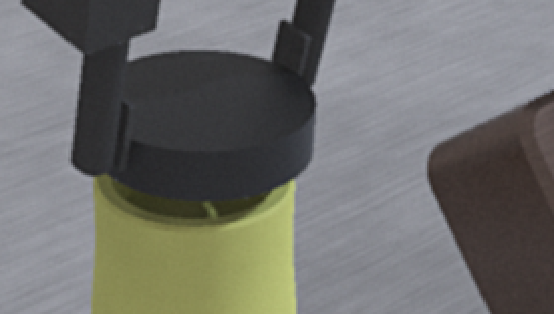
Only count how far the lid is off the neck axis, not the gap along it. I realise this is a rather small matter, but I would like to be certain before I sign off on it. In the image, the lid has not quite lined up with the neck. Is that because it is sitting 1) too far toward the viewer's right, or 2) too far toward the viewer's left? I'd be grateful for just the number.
1
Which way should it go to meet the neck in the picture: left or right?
Left
